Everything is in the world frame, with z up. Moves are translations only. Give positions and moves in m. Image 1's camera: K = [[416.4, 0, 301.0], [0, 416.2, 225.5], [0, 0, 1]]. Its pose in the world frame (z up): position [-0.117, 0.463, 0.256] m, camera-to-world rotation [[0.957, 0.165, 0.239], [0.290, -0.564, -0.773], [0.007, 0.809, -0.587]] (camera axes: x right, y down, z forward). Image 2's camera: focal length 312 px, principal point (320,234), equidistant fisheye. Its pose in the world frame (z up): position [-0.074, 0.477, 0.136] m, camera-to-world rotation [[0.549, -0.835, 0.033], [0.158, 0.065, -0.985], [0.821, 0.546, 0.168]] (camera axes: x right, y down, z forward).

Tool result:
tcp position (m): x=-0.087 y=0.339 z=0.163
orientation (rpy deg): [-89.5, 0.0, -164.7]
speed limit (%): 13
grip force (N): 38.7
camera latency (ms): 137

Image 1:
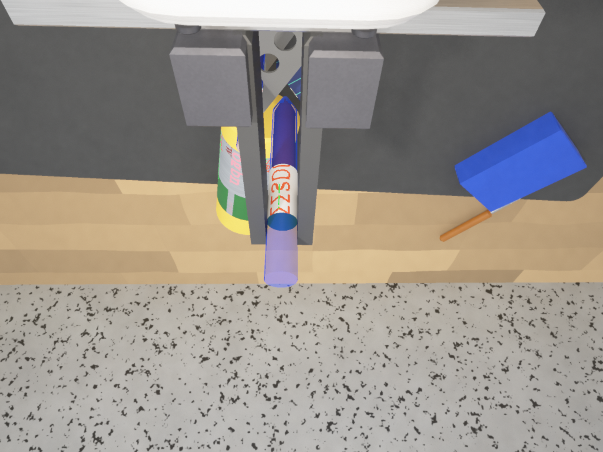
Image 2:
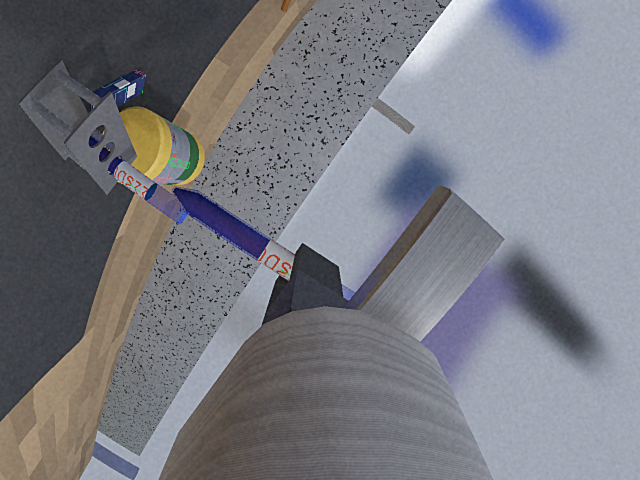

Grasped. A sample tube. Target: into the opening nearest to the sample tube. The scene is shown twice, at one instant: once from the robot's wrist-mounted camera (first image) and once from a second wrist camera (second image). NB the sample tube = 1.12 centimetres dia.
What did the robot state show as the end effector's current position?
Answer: x=-0.087 y=0.339 z=0.163

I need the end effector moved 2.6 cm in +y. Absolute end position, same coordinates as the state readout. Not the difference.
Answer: x=-0.087 y=0.365 z=0.163
